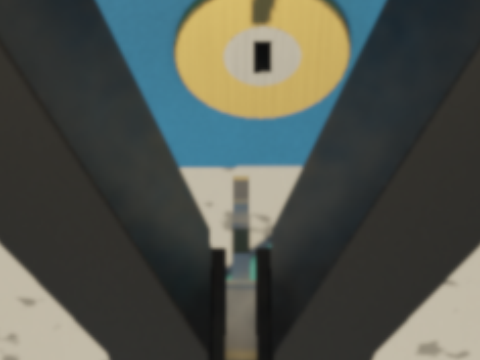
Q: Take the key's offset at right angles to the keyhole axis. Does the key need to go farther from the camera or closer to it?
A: Farther from the camera, by 1 mm.
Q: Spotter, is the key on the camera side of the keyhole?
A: Yes
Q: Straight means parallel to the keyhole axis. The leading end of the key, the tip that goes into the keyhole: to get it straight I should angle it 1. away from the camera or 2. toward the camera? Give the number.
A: 2
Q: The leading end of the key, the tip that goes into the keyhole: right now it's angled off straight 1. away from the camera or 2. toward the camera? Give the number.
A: 1
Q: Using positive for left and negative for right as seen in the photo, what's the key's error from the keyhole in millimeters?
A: +4 mm
